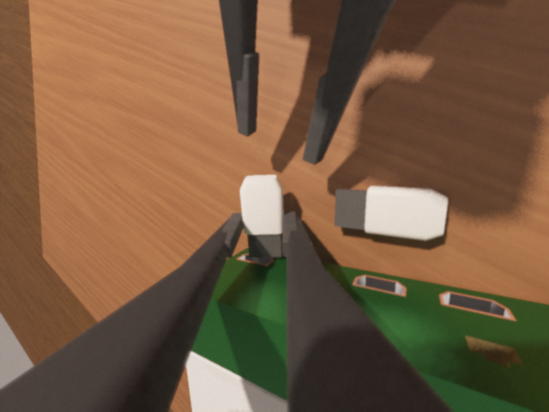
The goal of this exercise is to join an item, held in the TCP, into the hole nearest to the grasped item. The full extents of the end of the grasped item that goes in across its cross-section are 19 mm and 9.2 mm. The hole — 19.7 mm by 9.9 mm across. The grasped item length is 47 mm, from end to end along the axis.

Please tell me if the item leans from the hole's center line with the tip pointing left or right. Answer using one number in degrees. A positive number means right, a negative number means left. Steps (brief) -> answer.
Tip at (265, 253)
30 mm back along its center line: (262, 206)
If it were straight, that would be at (263, 204)
The difference has a component of 1.1 px left
At about 1.76 px/mm, that's 1.1 / 1.76 = 0.6 mm
Its back end leans asin(0.6 / 30) = 1° that way, so its tip points right
Answer: 1

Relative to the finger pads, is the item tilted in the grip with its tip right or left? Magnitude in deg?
0 deg

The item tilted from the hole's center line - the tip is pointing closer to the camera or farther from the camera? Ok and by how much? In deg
farther, 8 deg

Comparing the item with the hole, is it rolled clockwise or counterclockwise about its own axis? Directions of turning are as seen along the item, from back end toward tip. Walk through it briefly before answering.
Across its tip, its midline runs from (250, 253) to (281, 253)
Matched to the hole, that would run from (252, 250) to (279, 256)
So it's rolled about 26° counterclockwise
Answer: counterclockwise
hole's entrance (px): (256, 258)
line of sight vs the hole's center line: 66 deg
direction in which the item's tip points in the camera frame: [0.05, 0.94, 0.34]
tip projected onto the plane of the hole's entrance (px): (266, 258)
